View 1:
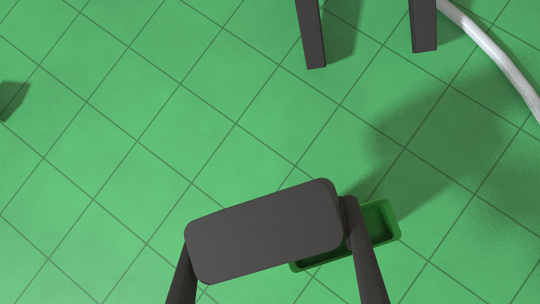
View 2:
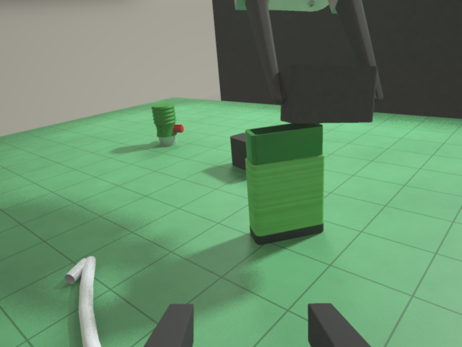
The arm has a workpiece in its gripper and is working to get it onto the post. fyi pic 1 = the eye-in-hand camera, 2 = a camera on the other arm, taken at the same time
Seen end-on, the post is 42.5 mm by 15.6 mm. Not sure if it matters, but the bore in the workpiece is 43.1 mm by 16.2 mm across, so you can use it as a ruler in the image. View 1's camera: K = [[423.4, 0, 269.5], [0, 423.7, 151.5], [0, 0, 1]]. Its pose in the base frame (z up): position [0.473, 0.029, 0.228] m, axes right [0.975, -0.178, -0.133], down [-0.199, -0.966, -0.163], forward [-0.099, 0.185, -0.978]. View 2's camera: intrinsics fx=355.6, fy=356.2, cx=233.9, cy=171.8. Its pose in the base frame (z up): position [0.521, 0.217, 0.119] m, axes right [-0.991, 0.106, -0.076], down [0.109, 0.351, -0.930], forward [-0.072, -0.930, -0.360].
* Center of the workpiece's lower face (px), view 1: [277, 220]
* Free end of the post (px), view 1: [339, 235]
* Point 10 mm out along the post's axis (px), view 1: [340, 236]
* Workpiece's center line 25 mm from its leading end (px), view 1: [262, 232]
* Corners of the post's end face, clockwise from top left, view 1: [278, 233], [387, 197], [403, 238], [291, 274]
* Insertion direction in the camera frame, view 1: [0.13, 0.16, 0.98]
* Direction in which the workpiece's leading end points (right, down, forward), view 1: [0.20, 0.02, 0.98]
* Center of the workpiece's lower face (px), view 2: [325, 121]
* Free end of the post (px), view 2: [283, 127]
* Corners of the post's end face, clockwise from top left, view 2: [244, 129], [312, 120], [324, 125], [251, 136]
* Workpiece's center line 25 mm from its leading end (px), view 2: [328, 73]
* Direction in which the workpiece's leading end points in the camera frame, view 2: [-0.01, 0.97, 0.23]
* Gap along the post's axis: 4 mm
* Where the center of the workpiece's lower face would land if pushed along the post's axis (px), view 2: [325, 127]
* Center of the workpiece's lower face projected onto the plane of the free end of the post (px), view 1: [278, 221]

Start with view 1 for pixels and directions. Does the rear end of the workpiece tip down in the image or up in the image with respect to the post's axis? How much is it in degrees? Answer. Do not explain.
Down, 8 degrees

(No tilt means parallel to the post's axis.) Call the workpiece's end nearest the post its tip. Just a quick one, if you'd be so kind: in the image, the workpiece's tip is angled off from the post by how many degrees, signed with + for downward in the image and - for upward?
-8°

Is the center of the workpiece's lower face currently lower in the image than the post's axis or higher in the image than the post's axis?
Higher

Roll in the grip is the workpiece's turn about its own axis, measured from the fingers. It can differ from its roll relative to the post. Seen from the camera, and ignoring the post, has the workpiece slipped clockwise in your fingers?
No
